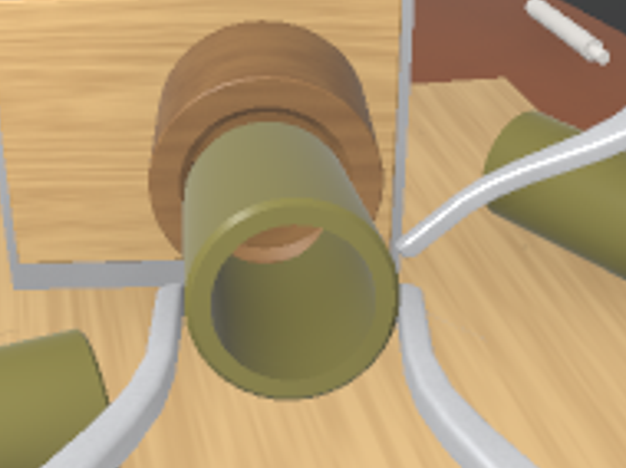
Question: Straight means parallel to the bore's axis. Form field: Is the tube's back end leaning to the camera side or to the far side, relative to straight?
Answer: The back end leans 12° to the camera side.
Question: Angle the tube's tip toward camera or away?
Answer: toward
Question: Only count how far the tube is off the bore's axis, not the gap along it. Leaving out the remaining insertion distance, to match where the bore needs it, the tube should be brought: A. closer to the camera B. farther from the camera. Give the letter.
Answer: B
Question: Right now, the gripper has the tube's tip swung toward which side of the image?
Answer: Left
